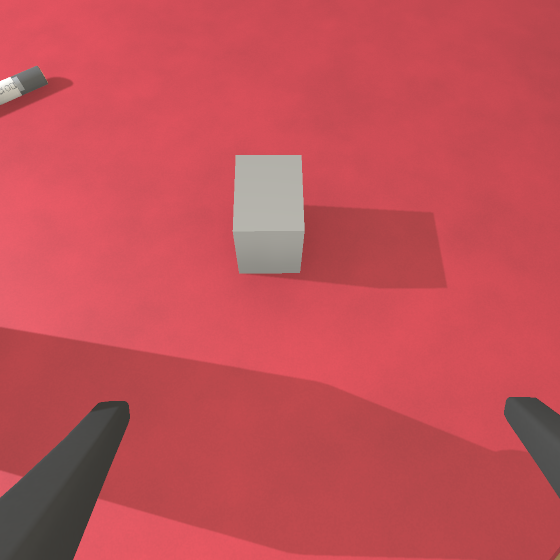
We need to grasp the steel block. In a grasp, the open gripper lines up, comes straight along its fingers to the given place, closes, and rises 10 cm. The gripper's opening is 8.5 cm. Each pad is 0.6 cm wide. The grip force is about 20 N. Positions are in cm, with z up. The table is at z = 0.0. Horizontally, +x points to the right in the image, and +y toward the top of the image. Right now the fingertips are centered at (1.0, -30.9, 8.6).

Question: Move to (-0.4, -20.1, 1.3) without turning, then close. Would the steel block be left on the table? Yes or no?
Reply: No

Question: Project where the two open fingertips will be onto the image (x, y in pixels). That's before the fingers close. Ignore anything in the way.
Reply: (176, 204) and (357, 203)

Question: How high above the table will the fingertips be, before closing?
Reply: 1.3 cm
